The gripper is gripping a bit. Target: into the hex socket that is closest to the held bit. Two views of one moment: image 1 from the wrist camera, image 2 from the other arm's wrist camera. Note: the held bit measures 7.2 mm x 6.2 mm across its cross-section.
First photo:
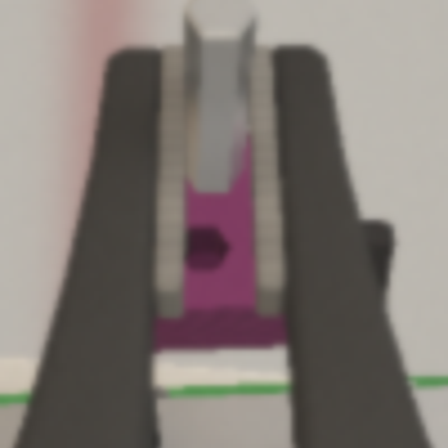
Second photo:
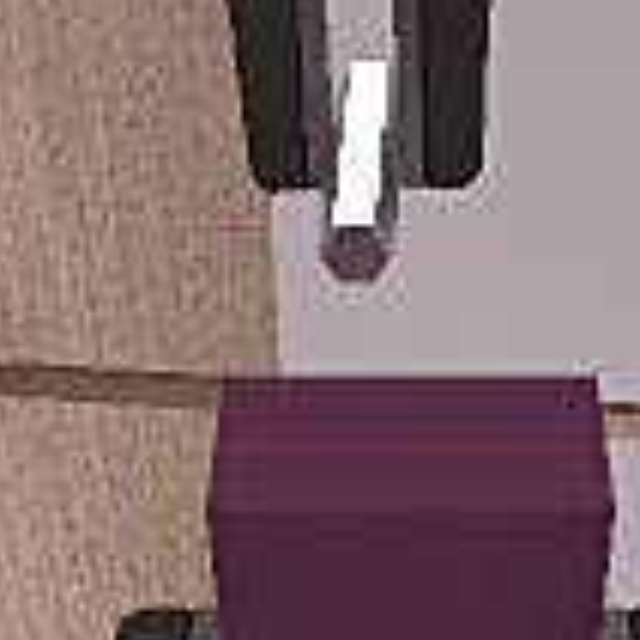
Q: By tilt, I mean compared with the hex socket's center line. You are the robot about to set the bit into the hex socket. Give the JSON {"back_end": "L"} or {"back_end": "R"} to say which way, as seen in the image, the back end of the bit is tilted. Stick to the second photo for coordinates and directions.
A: {"back_end": "R"}
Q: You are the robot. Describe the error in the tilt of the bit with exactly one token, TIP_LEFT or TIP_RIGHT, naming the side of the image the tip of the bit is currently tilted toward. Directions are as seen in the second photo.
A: TIP_LEFT
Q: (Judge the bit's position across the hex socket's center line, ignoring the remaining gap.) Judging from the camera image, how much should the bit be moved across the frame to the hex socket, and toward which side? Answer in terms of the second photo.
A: 1 mm toward the left
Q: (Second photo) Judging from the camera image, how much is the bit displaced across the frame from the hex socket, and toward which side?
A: 1 mm toward the right
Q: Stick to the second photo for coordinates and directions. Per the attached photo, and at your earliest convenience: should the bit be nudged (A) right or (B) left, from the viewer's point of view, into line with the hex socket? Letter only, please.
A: B
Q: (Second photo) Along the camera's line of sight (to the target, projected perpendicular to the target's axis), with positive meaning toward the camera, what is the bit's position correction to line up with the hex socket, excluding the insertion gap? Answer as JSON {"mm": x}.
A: {"mm": -3}
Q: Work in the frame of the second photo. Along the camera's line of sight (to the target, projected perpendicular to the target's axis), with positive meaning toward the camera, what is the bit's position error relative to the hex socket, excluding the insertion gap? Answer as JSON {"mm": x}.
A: {"mm": 3}
